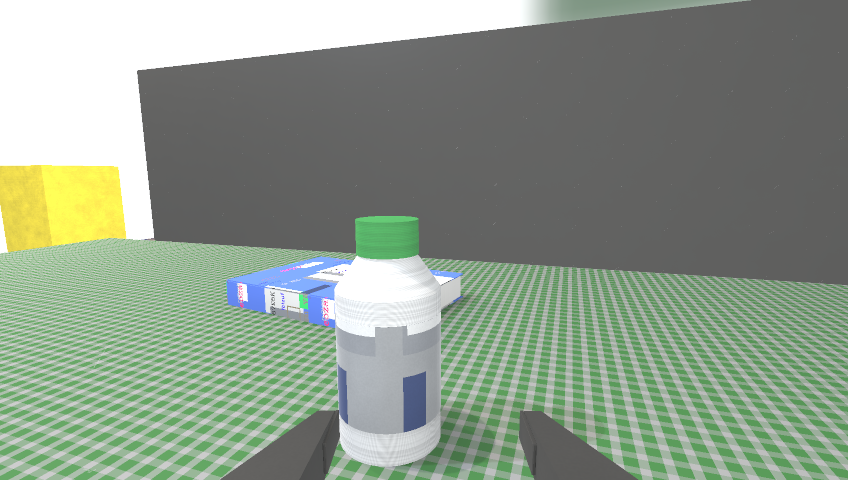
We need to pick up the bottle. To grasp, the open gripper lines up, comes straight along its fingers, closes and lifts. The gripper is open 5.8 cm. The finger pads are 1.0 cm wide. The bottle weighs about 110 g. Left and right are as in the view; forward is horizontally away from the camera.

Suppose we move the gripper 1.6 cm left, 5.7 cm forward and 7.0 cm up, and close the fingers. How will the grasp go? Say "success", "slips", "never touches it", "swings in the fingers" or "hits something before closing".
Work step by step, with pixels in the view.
Open fingertips: (321, 197) and (456, 196)
Their height above the table: 11.3 cm
Way in: clear.
Between the pads: nothing. They close 0.5 cm to the side of it.
Answer: never touches it
